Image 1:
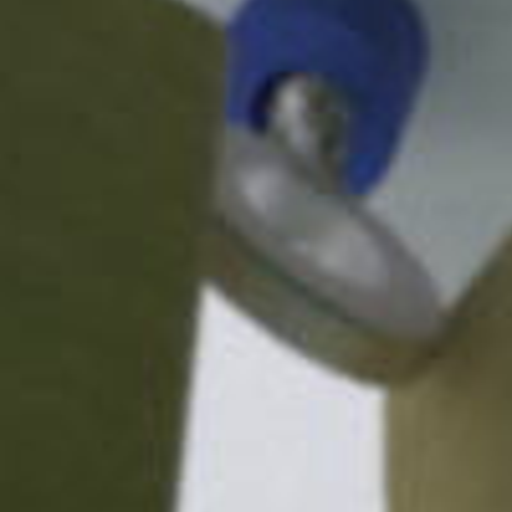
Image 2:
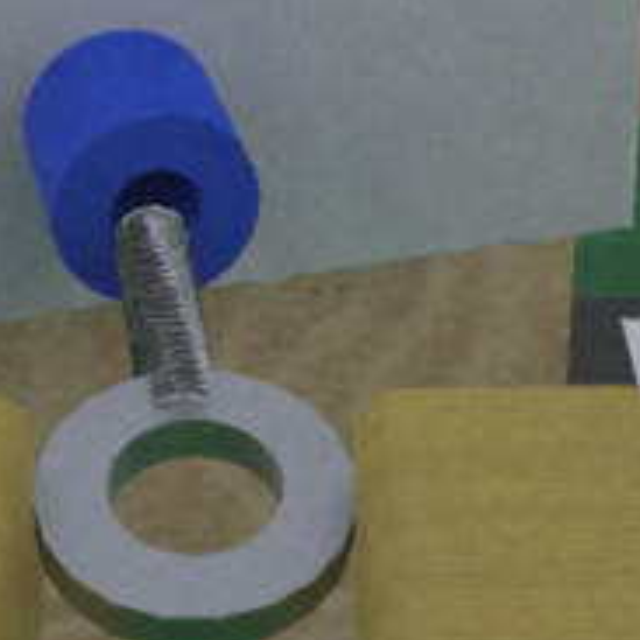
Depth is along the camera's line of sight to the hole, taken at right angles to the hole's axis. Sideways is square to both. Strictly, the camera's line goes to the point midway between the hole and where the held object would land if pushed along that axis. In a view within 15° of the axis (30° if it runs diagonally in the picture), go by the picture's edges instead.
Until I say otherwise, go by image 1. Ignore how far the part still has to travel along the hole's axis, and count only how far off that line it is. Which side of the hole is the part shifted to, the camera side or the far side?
The camera side, 0.9 mm.
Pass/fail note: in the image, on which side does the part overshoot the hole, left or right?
Right
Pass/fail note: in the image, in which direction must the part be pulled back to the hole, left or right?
Left
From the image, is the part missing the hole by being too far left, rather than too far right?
No
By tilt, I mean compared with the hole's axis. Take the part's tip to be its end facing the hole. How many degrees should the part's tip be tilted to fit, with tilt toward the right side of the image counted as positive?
6°
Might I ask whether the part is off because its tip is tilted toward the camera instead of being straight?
No
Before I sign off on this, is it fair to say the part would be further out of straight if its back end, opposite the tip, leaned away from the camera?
No
